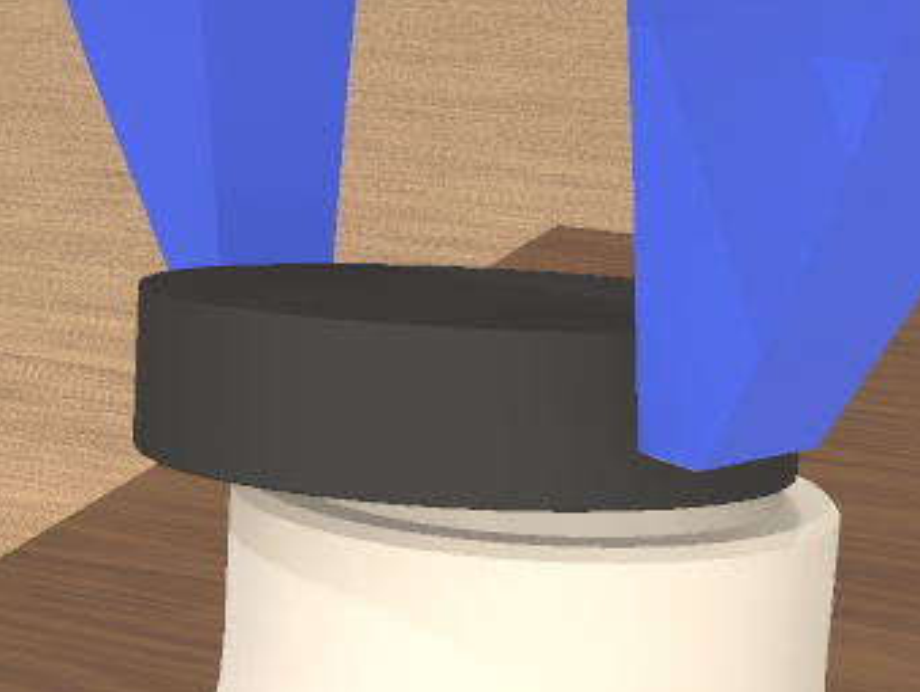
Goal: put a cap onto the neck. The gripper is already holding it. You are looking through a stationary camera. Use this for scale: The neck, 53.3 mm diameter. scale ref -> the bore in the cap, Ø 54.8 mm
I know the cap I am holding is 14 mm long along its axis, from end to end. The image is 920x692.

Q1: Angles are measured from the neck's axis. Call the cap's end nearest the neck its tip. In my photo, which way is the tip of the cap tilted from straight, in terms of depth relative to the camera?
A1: Toward the camera
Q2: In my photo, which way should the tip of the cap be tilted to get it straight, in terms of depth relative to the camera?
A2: Away from the camera
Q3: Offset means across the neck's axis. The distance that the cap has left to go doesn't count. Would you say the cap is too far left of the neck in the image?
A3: Yes
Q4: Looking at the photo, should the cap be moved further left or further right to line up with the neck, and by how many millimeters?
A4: Further right, 6 mm
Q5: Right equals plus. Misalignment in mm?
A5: -6 mm
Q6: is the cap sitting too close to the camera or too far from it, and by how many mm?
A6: too close to the camera, 2 mm
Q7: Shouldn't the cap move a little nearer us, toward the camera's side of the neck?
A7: No
